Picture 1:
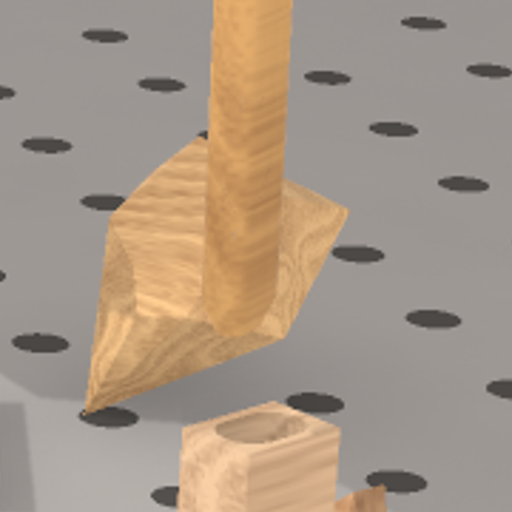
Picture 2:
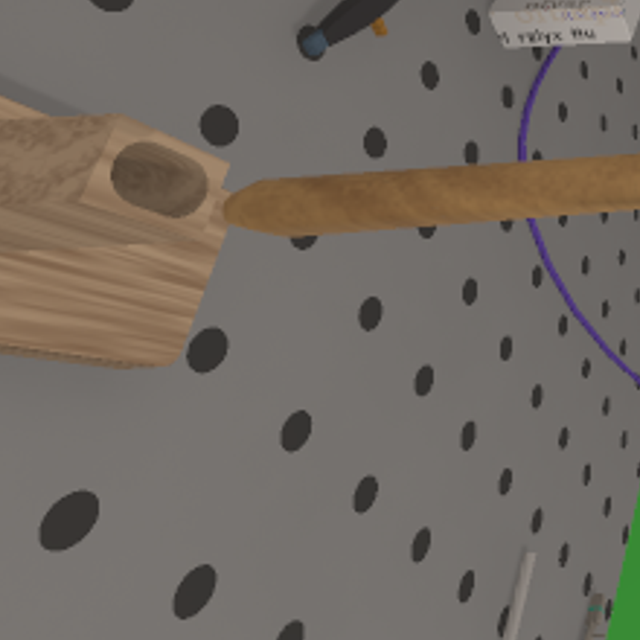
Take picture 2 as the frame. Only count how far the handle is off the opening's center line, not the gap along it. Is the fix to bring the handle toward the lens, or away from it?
Away from the lens, 1.7 mm.

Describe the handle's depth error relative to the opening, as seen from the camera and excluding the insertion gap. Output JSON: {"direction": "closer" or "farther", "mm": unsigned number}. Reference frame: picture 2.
{"direction": "closer", "mm": 1.7}

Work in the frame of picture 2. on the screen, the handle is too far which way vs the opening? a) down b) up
a

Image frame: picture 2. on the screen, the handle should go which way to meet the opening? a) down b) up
b

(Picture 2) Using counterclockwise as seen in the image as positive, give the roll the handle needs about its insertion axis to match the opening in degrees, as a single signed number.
-9

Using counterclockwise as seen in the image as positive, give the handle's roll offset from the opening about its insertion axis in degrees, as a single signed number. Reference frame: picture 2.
9

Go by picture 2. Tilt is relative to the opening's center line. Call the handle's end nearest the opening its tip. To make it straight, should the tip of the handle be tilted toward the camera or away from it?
The tip should be tilted 6° away from the camera.

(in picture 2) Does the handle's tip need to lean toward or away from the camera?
It needs to lean away from the camera.
